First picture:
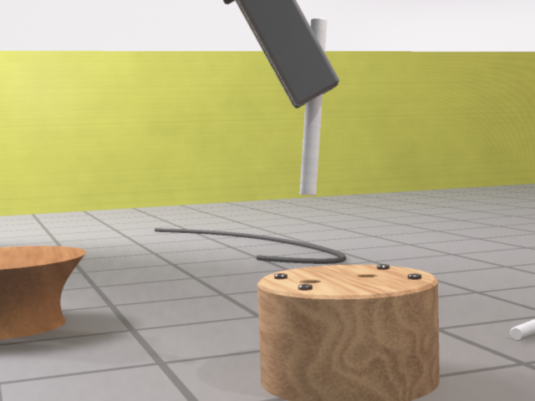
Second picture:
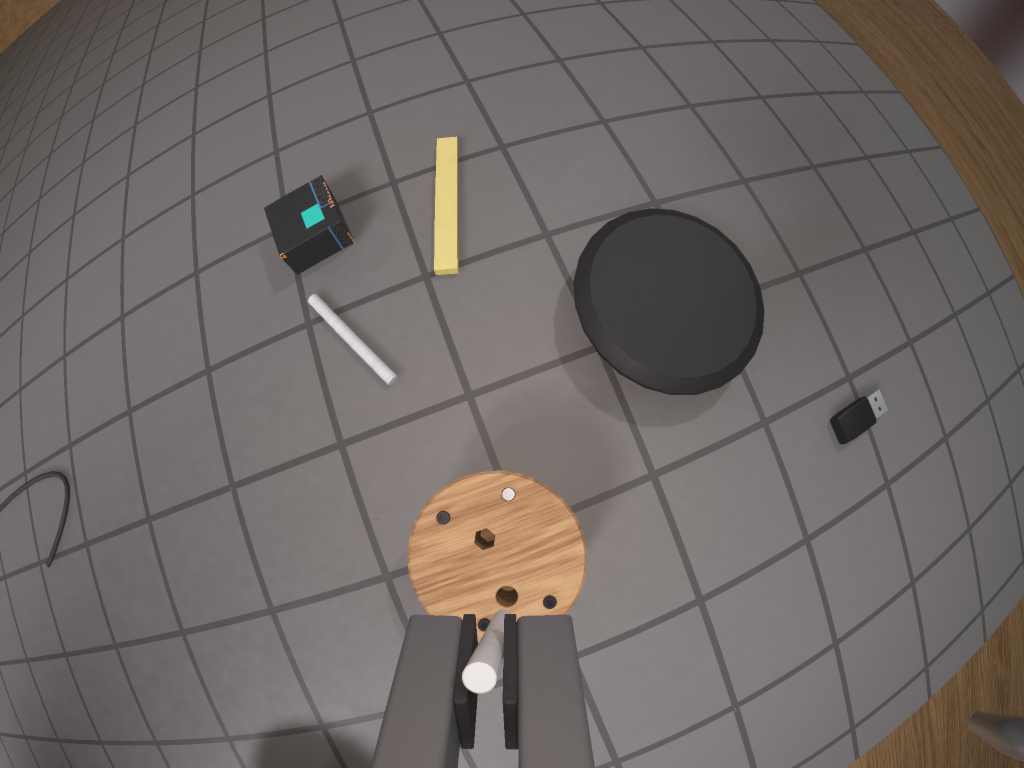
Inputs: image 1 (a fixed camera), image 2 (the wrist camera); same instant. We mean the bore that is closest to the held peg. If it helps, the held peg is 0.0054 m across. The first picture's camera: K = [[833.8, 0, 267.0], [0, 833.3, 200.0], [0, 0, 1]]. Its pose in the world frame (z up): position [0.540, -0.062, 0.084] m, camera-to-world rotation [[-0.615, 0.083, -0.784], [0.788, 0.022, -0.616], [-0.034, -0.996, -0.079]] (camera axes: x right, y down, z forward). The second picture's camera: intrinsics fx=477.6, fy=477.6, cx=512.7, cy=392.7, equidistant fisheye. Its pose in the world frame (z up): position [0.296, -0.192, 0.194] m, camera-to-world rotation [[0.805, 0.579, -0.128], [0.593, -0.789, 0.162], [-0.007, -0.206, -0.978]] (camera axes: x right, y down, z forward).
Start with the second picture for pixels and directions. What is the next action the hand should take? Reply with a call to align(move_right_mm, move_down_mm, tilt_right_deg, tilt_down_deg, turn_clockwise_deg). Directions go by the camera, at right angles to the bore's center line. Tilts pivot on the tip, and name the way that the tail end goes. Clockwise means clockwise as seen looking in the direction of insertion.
align(0.4, 0.0, 2, 5, 0)
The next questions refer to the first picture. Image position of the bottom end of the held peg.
(307, 195)
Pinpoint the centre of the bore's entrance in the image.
(310, 281)
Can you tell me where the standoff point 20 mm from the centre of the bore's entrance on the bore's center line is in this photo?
(308, 221)
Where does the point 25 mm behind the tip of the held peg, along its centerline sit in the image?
(312, 119)
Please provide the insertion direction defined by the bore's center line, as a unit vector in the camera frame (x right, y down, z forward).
[0.03, 1.00, 0.08]
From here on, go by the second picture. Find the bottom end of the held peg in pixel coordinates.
(503, 618)
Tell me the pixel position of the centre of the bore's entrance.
(506, 596)
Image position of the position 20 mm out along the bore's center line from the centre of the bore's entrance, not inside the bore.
(505, 610)
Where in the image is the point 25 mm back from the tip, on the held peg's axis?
(496, 636)
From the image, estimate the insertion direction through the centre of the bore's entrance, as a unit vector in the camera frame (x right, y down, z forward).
[0.01, 0.21, 0.98]
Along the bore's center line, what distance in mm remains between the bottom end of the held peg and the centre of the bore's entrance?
29.0 mm
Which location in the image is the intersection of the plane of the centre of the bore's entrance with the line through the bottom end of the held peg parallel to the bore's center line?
(505, 596)
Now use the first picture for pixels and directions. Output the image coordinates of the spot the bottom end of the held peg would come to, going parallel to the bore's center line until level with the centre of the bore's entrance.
(310, 281)
